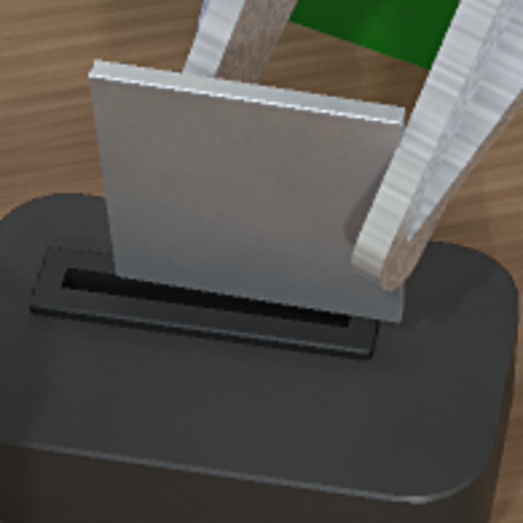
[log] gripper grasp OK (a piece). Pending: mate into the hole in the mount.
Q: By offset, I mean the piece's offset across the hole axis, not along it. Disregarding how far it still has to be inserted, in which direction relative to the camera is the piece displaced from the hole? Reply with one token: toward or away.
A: toward
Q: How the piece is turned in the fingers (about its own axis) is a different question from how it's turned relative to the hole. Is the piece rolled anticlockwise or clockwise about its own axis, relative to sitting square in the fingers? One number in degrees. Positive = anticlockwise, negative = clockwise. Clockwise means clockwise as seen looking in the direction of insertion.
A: 24
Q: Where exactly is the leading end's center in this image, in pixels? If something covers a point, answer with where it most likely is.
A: [259, 292]
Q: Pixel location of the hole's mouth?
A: [206, 297]
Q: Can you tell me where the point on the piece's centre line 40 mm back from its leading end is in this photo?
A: [247, 106]
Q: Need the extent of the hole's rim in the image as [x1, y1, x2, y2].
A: [60, 267, 353, 327]
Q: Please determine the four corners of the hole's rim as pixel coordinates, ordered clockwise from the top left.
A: [67, 267], [353, 306], [348, 327], [60, 287]
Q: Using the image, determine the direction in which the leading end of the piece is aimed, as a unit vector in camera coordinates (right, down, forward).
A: [0.01, 0.59, 0.81]
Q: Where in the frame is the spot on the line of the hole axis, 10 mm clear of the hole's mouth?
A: [202, 254]
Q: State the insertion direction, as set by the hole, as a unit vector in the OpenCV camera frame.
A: [0.01, 0.59, 0.81]
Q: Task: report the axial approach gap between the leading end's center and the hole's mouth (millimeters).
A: 3.3 mm
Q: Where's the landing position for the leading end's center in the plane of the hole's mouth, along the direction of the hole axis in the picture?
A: [260, 306]
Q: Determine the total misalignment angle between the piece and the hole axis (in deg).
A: 0°
